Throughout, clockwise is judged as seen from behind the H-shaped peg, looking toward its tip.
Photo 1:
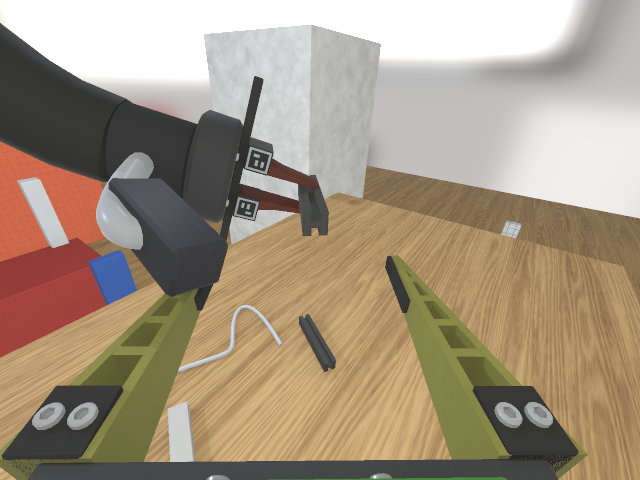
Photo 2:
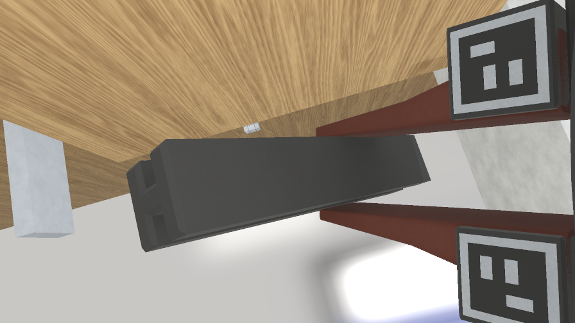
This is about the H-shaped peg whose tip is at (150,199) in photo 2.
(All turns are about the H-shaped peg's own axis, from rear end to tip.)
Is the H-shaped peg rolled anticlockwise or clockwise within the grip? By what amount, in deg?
18 degrees clockwise
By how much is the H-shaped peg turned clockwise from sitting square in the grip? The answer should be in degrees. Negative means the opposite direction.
18
